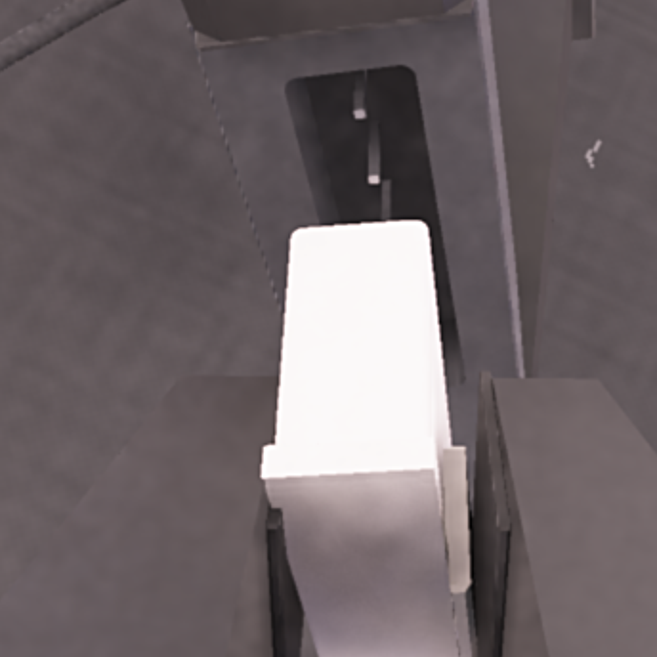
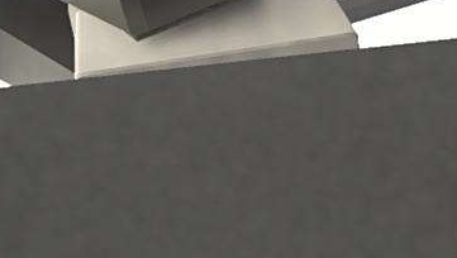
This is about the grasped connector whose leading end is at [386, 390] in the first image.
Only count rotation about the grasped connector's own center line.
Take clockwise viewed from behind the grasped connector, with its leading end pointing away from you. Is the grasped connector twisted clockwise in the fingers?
no

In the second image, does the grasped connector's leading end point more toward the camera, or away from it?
toward

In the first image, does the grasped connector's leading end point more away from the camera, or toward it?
away
